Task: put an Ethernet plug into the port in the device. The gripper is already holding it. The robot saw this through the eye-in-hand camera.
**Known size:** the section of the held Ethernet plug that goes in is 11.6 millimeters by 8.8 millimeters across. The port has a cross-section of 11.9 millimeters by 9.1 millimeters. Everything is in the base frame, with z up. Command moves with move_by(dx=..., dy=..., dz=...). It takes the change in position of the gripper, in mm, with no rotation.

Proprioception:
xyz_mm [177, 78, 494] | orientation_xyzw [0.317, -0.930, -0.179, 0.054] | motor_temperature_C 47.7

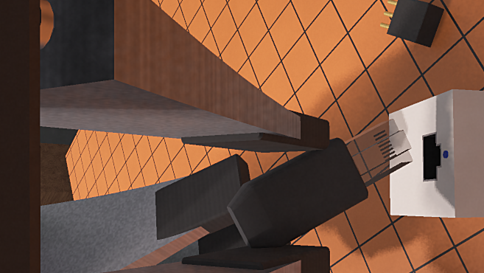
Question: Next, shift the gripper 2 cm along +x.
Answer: move_by(dx=20, dy=0, dz=0)
